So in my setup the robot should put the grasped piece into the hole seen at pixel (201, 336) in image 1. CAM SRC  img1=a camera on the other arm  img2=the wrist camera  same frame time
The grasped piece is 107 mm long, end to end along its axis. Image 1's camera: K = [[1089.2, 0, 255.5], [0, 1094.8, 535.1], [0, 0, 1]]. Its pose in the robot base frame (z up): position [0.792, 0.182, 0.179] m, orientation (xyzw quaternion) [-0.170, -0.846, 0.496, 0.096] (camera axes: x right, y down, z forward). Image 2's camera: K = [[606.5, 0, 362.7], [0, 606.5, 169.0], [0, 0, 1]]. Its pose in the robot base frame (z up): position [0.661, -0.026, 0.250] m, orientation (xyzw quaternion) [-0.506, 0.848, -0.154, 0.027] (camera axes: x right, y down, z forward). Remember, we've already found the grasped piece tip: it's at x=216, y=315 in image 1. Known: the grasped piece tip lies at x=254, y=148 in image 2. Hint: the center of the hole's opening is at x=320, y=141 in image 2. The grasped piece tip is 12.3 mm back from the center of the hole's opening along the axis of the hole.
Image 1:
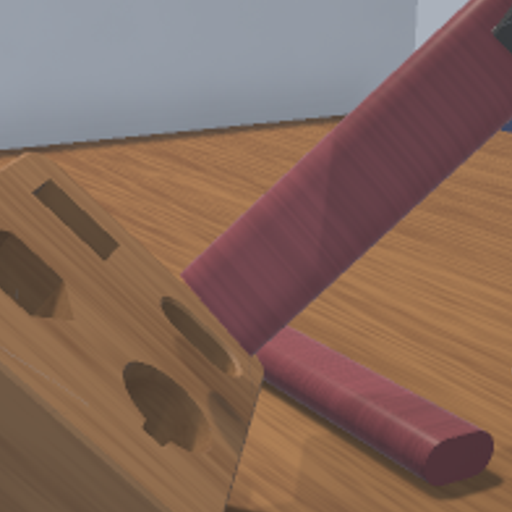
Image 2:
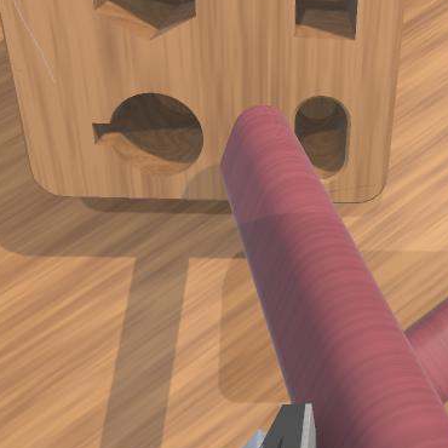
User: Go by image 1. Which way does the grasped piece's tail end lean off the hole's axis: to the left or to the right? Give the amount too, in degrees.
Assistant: right, 3°
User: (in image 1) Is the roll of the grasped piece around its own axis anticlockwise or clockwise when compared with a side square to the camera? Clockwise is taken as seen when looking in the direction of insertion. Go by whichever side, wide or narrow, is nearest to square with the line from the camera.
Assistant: clockwise
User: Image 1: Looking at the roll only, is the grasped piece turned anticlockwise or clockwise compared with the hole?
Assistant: clockwise
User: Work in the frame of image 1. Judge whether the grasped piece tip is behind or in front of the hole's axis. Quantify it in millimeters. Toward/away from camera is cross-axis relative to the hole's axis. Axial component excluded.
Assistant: in front, 17 mm
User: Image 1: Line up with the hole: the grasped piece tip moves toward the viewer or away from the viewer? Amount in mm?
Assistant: away, 17 mm
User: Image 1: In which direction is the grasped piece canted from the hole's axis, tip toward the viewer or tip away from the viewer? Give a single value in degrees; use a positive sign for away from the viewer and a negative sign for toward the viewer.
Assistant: -16
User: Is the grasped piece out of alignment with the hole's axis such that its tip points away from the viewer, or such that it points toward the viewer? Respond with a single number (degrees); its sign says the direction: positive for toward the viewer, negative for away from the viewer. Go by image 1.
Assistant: 16
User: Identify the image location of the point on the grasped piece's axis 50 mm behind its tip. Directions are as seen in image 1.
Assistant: x=385, y=157
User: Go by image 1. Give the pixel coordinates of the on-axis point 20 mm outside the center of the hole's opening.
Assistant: x=258, y=279
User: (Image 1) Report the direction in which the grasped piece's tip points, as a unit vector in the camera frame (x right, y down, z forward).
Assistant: [-0.74, 0.65, 0.15]
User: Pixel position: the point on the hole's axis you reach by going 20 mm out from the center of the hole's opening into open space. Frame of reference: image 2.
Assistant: x=322, y=174
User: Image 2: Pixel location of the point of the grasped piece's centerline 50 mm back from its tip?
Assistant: x=308, y=277
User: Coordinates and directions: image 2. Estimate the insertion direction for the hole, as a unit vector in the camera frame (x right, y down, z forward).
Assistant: [-0.08, -0.46, 0.89]
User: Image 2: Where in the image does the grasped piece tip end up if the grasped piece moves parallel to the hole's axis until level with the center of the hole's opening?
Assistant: x=257, y=128
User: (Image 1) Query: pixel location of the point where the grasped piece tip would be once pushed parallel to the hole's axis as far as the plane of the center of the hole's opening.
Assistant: x=180, y=352
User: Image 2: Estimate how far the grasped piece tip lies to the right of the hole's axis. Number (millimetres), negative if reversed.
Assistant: -17
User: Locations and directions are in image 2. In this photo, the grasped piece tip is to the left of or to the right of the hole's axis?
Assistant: left
